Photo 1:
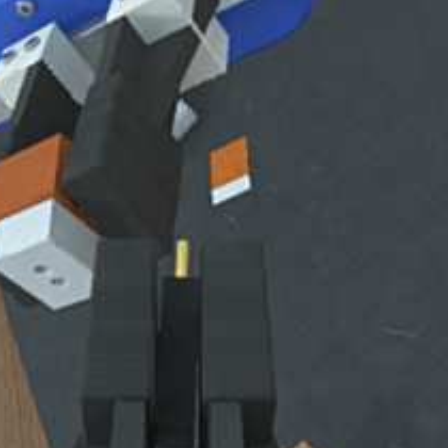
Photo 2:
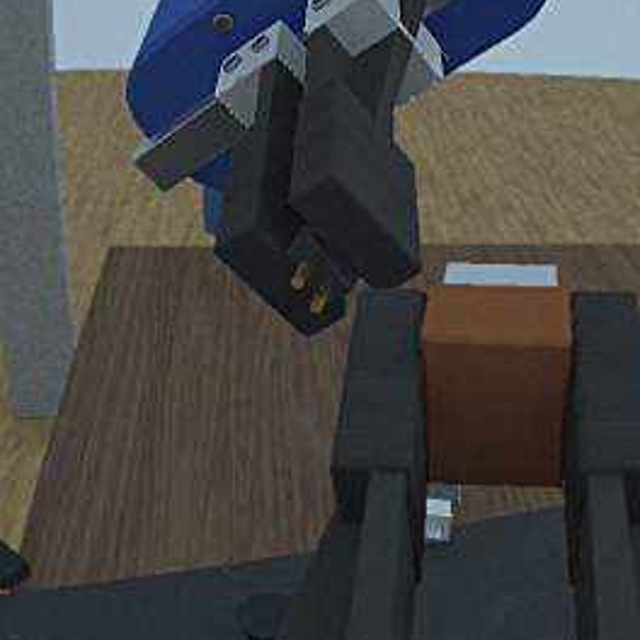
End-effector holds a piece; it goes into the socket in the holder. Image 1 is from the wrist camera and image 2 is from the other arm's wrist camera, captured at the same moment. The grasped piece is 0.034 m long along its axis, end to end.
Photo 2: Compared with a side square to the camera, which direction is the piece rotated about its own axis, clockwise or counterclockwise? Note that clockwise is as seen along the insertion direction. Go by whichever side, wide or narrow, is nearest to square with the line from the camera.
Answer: Counterclockwise

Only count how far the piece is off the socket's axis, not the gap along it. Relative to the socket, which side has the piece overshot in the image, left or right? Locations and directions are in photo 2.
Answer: Left

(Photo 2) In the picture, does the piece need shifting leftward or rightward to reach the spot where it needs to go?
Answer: It needs shifting rightward.

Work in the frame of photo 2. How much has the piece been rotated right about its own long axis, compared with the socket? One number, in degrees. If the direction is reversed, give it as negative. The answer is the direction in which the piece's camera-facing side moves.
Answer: -33

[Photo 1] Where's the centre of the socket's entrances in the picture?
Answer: (51, 276)

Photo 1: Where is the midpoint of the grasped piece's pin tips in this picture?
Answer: (183, 251)

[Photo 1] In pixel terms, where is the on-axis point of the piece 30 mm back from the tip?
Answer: (175, 417)

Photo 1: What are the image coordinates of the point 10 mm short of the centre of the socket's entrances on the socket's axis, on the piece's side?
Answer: (46, 322)

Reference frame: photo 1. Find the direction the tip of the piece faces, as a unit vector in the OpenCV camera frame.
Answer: [0.05, -0.84, 0.54]

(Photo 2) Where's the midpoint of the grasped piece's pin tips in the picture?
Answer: (306, 295)

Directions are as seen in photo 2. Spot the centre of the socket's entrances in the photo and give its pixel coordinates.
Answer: (500, 325)

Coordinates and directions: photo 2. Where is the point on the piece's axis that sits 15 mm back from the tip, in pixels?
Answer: (328, 255)

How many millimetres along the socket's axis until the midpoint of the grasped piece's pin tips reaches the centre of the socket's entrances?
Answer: 6 mm

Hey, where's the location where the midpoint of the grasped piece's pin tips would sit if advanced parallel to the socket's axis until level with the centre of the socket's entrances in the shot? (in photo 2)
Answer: (299, 313)

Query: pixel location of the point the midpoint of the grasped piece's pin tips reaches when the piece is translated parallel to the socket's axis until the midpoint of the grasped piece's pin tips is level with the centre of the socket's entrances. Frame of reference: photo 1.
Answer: (183, 223)
